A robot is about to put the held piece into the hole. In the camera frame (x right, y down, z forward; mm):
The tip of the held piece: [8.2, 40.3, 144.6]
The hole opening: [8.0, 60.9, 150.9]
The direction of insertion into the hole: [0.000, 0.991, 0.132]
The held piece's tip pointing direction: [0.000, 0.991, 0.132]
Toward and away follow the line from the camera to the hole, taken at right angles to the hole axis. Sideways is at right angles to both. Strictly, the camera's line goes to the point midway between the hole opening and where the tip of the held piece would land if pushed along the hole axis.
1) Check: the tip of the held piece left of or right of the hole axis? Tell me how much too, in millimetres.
0.4 mm right

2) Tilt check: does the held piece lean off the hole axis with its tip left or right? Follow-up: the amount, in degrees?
0°

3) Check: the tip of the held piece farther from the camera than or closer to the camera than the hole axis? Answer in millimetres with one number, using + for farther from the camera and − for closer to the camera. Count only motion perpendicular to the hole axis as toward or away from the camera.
-3.5
